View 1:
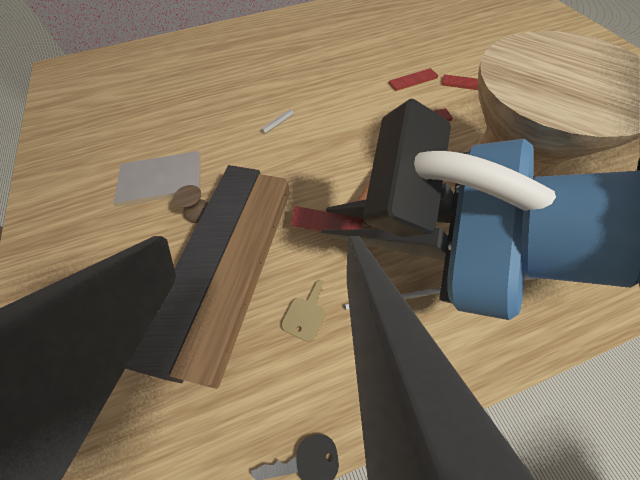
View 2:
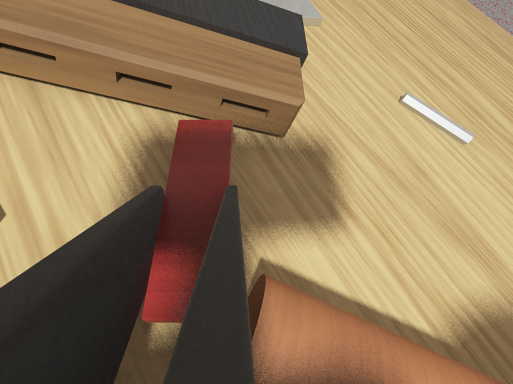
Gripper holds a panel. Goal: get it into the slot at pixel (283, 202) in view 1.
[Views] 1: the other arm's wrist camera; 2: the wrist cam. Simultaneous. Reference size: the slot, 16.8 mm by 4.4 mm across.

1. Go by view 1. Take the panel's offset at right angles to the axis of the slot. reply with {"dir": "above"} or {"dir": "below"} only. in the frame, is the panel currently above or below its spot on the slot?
{"dir": "below"}
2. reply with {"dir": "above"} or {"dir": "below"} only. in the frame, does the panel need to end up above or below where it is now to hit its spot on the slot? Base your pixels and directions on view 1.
{"dir": "above"}
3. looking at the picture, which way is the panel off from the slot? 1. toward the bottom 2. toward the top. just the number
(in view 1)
1
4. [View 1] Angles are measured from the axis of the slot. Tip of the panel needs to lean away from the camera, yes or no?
Yes
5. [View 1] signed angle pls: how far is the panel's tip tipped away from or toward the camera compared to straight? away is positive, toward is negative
-2°
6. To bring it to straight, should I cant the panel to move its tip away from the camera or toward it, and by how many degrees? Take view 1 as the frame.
Tip away from the camera, 2°
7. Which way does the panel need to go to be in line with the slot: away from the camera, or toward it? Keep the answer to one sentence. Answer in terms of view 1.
It needs to go away from the camera.
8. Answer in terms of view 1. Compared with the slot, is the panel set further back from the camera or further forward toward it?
Further forward
